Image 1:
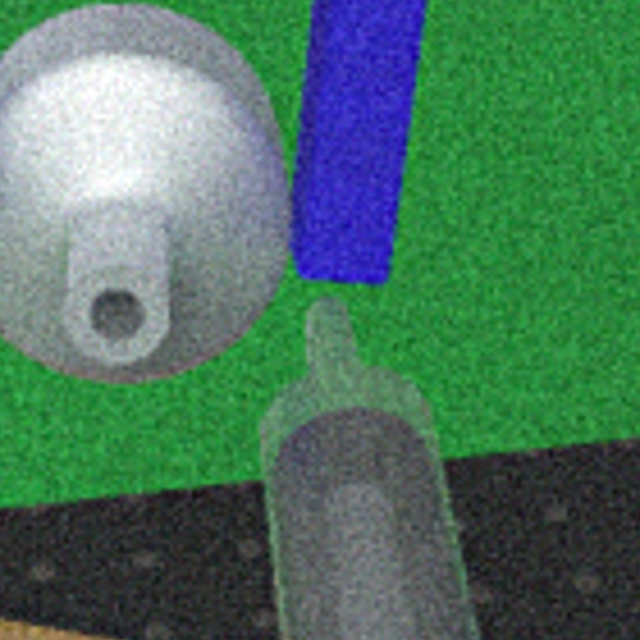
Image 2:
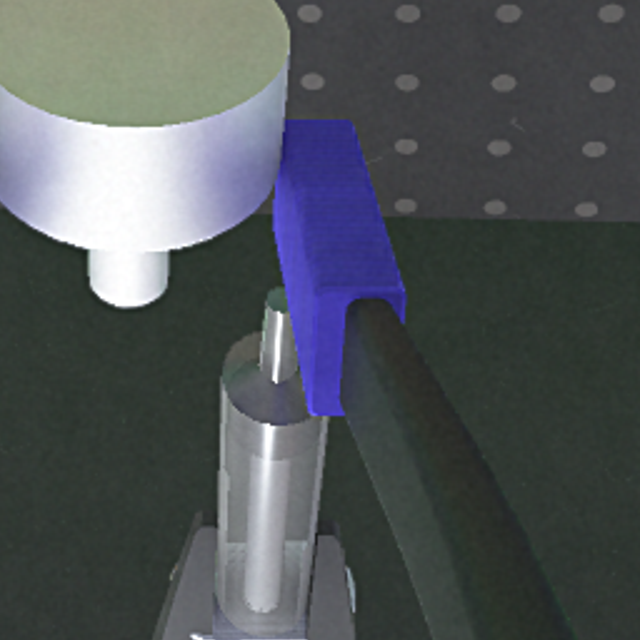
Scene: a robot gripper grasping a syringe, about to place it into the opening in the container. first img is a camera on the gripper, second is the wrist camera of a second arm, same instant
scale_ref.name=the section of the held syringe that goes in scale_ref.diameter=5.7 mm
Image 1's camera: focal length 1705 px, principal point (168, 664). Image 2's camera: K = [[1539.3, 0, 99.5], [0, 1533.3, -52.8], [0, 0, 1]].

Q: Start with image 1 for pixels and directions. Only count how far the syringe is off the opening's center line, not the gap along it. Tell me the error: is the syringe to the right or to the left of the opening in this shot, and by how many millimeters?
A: To the right, 23.0 millimeters
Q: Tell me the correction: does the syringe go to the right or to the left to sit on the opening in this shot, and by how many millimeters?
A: To the left, 23.0 millimeters
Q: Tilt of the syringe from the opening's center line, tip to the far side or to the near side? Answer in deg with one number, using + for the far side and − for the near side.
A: -10
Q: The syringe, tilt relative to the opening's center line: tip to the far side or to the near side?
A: near side
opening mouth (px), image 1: (117, 315)
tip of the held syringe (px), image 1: (326, 314)
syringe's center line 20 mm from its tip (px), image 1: (344, 430)
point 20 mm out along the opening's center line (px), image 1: (113, 400)
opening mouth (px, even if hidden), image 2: (128, 277)
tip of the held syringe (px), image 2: (282, 300)
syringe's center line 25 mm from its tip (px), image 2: (275, 392)
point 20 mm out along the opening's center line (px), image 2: (127, 372)
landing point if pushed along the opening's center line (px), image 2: (283, 290)
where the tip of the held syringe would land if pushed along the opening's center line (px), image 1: (324, 307)
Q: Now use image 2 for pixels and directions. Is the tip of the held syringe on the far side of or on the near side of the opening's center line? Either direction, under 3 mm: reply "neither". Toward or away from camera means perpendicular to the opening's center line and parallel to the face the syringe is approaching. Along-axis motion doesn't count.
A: neither
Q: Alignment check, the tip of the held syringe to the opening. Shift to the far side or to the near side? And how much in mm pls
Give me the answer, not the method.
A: 0.6 mm to the far side
